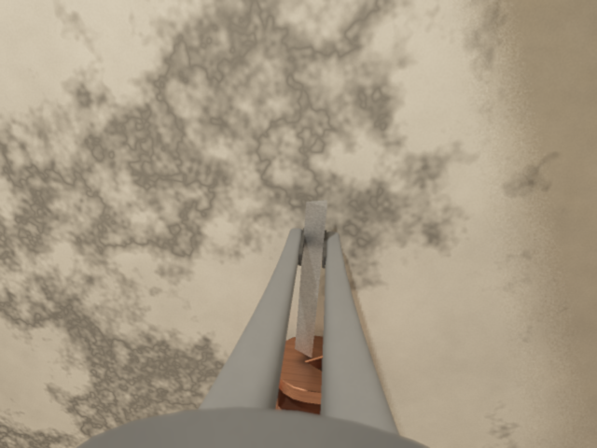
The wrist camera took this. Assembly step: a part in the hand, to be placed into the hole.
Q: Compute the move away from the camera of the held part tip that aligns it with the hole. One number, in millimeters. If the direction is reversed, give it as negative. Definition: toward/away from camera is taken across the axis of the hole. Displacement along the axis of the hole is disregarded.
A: -5
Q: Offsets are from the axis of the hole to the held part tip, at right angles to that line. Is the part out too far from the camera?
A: Yes
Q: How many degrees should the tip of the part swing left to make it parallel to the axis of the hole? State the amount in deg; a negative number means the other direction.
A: -1.6
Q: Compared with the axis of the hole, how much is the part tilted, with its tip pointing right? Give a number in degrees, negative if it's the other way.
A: -1.6
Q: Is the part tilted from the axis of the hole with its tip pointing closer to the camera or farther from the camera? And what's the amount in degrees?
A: closer, 1.4°
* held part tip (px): [306, 350]
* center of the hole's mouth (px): [320, 363]
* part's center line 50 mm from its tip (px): [313, 271]
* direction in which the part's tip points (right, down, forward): [-0.06, 0.93, 0.36]
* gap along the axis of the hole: 4 mm
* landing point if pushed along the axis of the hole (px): [306, 355]
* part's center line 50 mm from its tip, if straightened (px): [310, 272]
